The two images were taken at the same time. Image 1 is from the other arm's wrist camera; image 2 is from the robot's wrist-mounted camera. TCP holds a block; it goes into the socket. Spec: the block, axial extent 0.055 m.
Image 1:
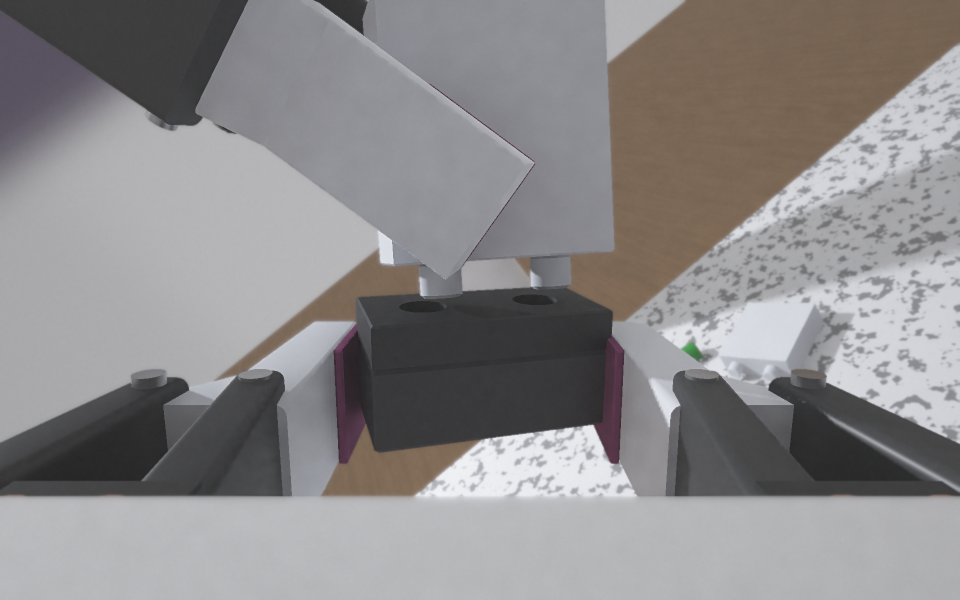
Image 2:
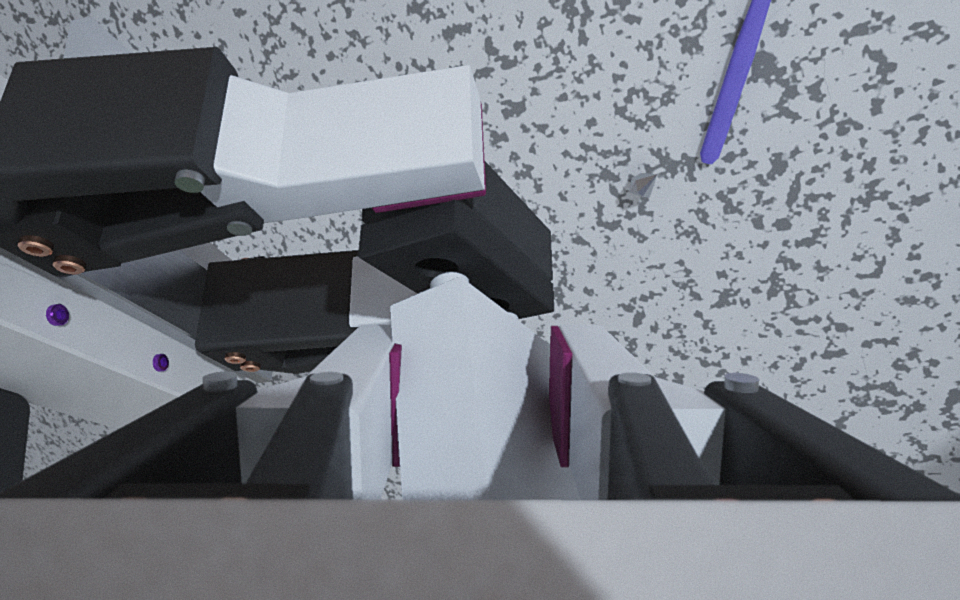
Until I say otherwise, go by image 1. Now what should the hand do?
Swing the block's back end 4° right and 8° toward the camera, pivoting on its tip. Shift the block 3.5 mm left and 1.9 mm toward the camera. Then push it straight in.
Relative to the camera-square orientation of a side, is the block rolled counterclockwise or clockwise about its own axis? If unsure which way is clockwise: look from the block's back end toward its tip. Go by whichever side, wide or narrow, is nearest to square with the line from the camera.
counterclockwise
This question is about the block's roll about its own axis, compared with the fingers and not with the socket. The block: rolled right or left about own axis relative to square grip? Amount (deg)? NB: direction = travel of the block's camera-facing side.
right, 30°
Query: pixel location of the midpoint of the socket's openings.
(480, 303)
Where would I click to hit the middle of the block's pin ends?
(498, 292)
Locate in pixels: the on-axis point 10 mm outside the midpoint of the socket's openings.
(480, 252)
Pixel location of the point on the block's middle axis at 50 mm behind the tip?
(483, 33)
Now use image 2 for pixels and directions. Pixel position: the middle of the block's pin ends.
(476, 301)
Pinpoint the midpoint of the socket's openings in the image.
(465, 288)
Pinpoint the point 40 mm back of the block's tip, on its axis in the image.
(501, 478)
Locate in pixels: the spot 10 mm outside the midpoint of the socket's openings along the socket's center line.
(464, 330)
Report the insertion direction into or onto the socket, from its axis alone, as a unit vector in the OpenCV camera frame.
[0.00, -0.92, 0.40]
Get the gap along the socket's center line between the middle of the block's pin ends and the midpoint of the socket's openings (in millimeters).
1.8 mm
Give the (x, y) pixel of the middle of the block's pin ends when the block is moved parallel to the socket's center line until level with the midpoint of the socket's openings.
(476, 293)
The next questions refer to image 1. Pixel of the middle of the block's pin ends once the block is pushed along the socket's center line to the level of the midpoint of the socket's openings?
(497, 301)
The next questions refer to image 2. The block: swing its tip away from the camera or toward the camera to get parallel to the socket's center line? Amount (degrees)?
toward, 6°
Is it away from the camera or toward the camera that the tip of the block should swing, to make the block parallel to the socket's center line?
toward
